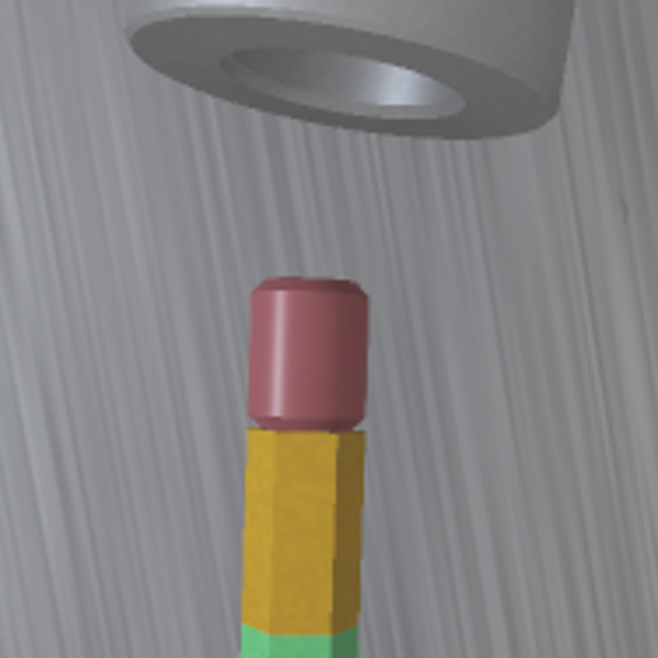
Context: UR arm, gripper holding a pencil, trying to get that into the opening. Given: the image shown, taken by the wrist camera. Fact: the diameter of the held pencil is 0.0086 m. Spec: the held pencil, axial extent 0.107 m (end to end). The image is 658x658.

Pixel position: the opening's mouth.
[343, 86]
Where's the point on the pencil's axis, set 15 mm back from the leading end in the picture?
[304, 488]
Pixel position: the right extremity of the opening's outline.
[452, 106]
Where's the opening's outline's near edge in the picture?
[347, 58]
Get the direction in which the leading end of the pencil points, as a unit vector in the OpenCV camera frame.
[0.03, -1.00, -0.05]
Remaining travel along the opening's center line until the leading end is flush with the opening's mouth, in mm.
12 mm
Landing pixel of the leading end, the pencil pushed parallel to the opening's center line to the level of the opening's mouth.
[336, 112]
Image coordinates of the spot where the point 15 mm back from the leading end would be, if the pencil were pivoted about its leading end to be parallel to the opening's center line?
[280, 486]
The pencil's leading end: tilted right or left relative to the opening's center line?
left
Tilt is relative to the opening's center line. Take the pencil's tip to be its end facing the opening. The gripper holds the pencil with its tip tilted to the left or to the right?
The tip is tilted to the left.
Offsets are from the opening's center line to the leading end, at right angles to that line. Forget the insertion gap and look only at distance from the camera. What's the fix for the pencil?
Move it toward the camera.
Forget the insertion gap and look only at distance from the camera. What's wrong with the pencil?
Too far from the camera.
